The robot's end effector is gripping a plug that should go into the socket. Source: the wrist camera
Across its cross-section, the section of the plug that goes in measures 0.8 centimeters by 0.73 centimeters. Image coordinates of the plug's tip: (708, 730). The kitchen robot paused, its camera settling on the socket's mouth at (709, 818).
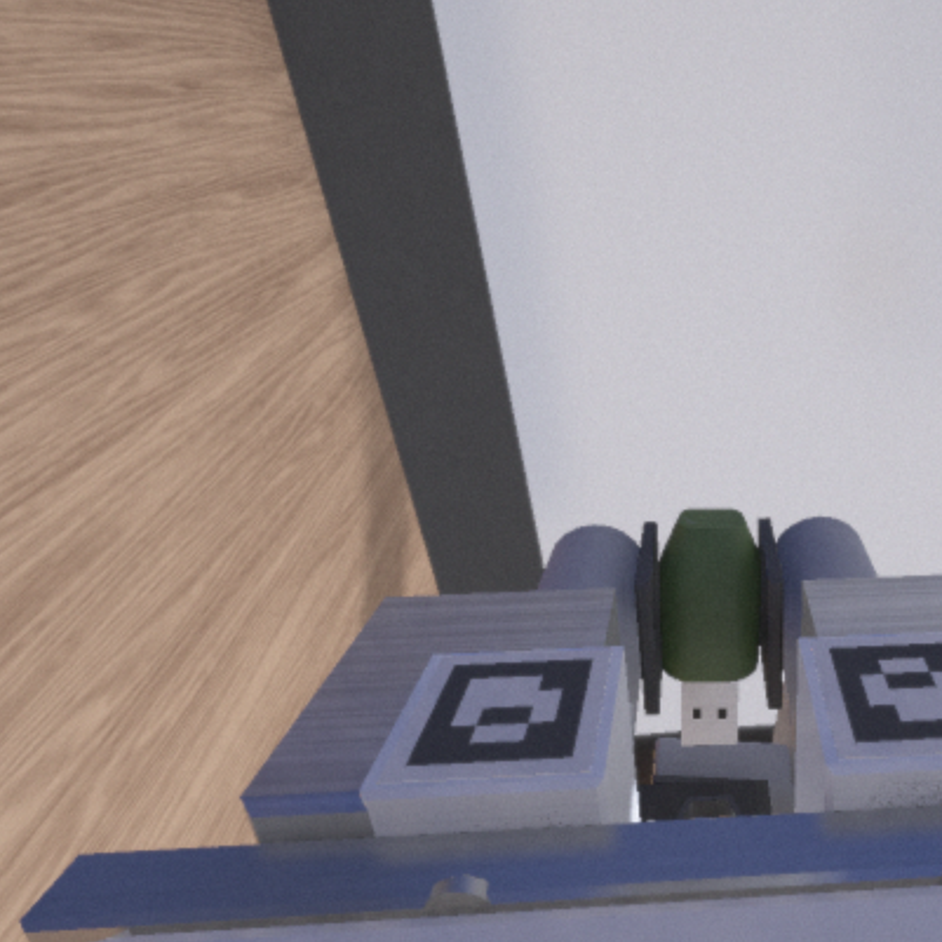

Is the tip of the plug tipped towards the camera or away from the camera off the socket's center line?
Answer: Towards

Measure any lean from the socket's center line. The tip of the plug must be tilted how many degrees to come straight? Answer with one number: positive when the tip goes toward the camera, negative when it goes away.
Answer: -2°

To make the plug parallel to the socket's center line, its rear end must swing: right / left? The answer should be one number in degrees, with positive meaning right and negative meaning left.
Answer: -2

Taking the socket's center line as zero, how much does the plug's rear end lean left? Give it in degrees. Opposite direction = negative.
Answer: -2

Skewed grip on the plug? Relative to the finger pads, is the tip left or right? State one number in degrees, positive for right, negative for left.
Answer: -2
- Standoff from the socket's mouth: 18.8 mm
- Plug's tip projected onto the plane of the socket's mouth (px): (710, 825)
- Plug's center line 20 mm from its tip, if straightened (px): (706, 613)
